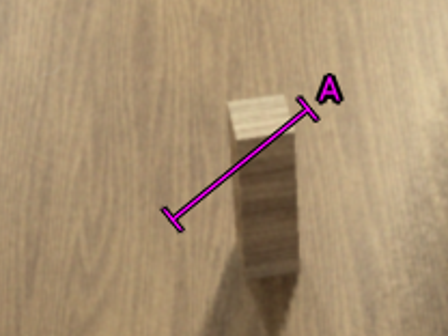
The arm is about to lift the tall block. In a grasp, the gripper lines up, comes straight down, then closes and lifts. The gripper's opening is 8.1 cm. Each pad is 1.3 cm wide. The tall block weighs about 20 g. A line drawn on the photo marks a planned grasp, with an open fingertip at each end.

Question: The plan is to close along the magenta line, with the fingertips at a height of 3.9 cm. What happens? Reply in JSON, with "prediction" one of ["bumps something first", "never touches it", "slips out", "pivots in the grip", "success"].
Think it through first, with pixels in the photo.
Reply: Open fingertips: [172, 219] and [307, 109]
Way in: clear.
The fingers overlap it by 2.9 cm from their tips.
They meet a corner or a slope.
That's too steep for friction to hold.
Answer: {"prediction": "slips out"}
